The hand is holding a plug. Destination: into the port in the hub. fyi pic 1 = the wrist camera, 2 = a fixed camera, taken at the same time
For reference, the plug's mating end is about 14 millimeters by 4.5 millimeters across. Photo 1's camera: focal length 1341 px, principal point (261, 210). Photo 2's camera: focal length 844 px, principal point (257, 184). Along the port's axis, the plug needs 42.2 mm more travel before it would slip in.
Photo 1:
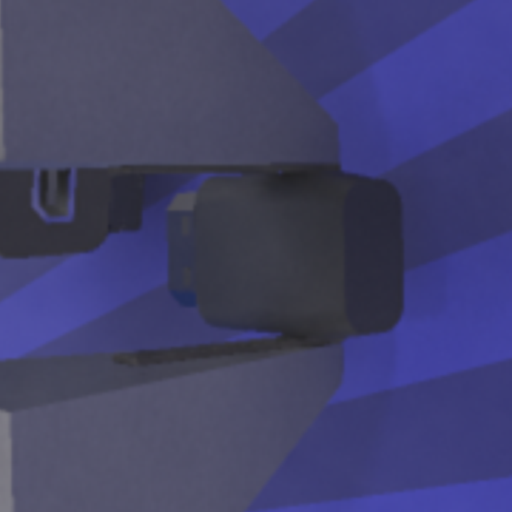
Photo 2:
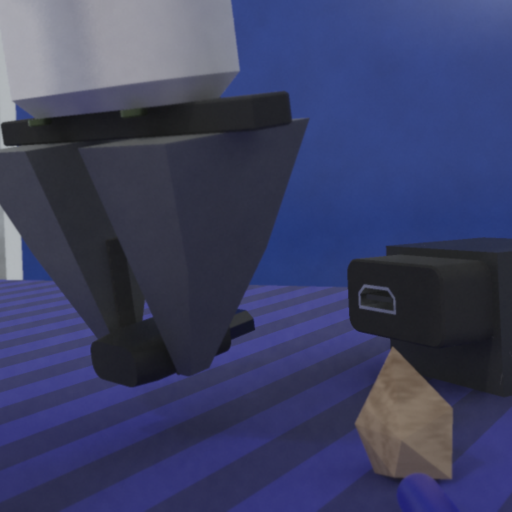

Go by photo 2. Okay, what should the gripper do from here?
Tilt the plug's back end 11° up in the image and 15° away from the camera, pivoting on its tip. Turn it 3° counterclockwise, as seen from its back end. Move the plug 1 mm away from the camera. Then slide it straight in.
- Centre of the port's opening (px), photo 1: (54, 171)
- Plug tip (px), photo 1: (181, 249)
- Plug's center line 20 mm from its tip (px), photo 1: (283, 253)
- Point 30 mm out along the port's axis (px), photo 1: (139, 230)
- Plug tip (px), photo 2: (234, 316)
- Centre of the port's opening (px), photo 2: (376, 298)
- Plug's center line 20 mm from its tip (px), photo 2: (168, 342)
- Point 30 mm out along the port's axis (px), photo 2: (276, 310)
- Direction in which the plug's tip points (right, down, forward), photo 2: [0.70, -0.17, 0.69]
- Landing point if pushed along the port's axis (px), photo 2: (379, 298)
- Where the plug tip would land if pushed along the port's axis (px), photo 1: (55, 162)
